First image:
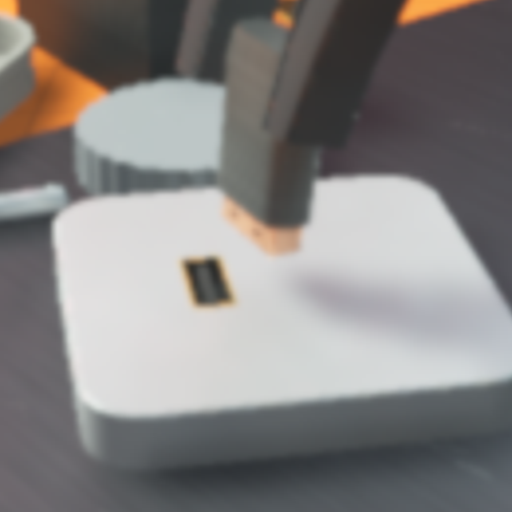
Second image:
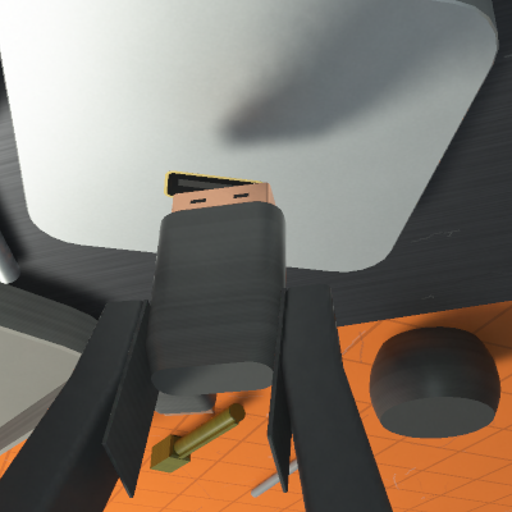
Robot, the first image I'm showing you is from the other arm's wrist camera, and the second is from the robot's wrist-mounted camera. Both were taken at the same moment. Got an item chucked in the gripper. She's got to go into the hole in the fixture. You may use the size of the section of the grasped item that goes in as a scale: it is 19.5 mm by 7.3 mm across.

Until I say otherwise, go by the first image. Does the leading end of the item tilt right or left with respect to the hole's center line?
Left
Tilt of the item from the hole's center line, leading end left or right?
Left
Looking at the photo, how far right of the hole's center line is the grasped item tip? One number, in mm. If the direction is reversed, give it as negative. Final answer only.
10
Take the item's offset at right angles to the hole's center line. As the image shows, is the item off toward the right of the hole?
Yes
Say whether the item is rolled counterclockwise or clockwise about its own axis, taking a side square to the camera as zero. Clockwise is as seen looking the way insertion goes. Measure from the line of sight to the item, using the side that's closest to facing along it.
Counterclockwise
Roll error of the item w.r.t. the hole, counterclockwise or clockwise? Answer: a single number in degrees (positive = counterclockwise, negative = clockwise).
21
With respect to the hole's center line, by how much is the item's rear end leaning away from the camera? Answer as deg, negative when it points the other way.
1
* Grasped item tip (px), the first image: [260, 234]
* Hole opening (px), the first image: [207, 281]
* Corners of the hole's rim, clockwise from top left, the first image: [180, 259], [219, 255], [235, 304], [194, 308]
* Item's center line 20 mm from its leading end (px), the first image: [269, 139]
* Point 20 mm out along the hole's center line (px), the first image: [206, 190]
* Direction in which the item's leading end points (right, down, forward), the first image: [-0.09, 0.91, 0.39]
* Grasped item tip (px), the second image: [224, 199]
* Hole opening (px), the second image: [214, 189]
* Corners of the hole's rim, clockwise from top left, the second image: [168, 172], [263, 183], [257, 205], [166, 195]
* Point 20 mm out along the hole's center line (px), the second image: [208, 267]
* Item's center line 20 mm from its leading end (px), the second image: [219, 280]
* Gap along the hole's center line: 10 mm
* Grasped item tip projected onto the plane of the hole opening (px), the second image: [227, 159]
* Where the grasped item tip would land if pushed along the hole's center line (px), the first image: [260, 280]
